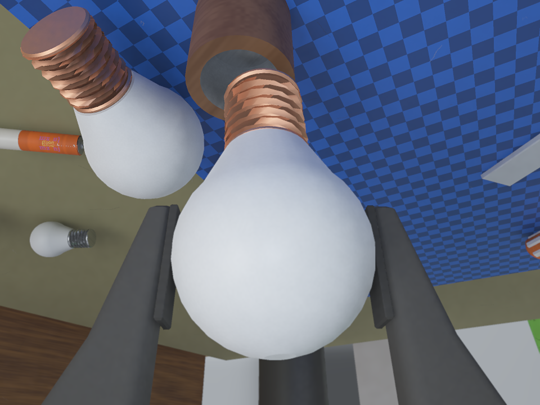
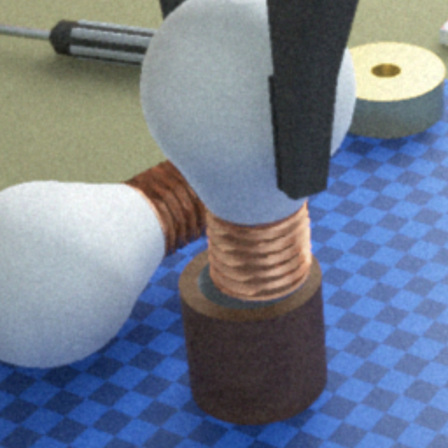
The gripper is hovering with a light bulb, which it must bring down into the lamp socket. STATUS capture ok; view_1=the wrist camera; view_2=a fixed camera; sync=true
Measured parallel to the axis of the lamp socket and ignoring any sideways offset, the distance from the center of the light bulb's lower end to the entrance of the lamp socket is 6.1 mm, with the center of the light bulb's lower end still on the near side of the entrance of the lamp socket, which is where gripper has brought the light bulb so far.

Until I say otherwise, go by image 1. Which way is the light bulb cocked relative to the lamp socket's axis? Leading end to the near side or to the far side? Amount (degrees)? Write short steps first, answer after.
If it were straight, the light bulb would be seen about 42° from end-on
It's seen about 43° from end-on
Its back end leans 43 - 42 = 1° to the far side, so its leading end points to the near side
=> 1° to the near side
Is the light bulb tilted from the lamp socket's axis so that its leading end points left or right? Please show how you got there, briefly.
Leading end at (262, 97)
50 mm back along its center line: (271, 229)
If it were straight, that would be at (262, 229)
The difference has a component of 8.9 px right
At about 3.77 px/mm, that's 8.9 / 3.77 = 2.4 mm
Its back end leans asin(2.4 / 50) = 3° that way, so its leading end points left
=> Left
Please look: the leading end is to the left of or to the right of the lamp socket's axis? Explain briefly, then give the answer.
Leading end at (262, 97), lamp socket at (240, 84)
Gap along the axis ≈ 6.1 mm
Pushed straight in, it lands at (262, 85)
Its miss has a component of 22.2 px right
Scale that way ≈ 2.93 px/mm
Offset = 22.2 / 2.93 = 7.6 mm
=> Right
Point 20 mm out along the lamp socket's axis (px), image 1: (238, 127)
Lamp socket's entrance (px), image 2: (250, 277)
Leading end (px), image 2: (261, 273)
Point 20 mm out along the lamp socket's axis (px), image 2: (245, 214)
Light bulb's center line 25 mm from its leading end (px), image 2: (256, 195)
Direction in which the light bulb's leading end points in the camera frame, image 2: [-0.07, 0.83, 0.56]
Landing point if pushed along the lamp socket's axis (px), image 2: (262, 292)
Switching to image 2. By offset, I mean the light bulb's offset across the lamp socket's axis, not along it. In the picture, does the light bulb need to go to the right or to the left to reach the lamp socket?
It needs to go to the left.
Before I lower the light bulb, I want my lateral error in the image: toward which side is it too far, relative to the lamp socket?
The right.
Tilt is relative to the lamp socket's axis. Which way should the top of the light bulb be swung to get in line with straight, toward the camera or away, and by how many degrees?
Away from the camera, 3°
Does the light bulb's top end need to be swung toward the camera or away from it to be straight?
The top end needs to be swung away from the camera.
